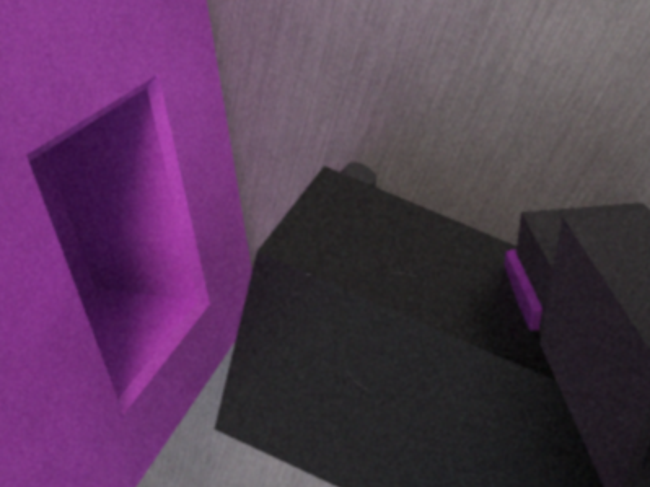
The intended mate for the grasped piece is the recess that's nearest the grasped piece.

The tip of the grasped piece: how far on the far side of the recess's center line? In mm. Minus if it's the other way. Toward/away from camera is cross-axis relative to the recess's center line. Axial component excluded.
14
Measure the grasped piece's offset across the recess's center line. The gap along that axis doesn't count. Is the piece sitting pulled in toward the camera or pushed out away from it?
Pushed out away from the camera, 14 mm.
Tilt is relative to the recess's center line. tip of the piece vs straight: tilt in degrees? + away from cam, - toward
-12°
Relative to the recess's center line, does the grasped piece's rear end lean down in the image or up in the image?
down
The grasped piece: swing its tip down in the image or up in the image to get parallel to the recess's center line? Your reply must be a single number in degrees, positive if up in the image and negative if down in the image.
-17
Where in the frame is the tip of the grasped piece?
(267, 302)
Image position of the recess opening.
(140, 247)
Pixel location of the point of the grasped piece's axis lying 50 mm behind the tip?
(488, 400)
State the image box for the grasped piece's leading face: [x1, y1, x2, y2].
[213, 165, 323, 429]
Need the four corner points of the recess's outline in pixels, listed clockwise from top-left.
(39, 162), (155, 87), (204, 302), (126, 400)
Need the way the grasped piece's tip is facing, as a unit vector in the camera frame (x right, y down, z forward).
[-0.91, -0.41, 0.09]
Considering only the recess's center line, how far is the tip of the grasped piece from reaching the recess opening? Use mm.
23 mm
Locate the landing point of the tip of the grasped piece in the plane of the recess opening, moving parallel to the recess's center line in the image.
(171, 289)
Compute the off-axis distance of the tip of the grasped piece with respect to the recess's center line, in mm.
16 mm
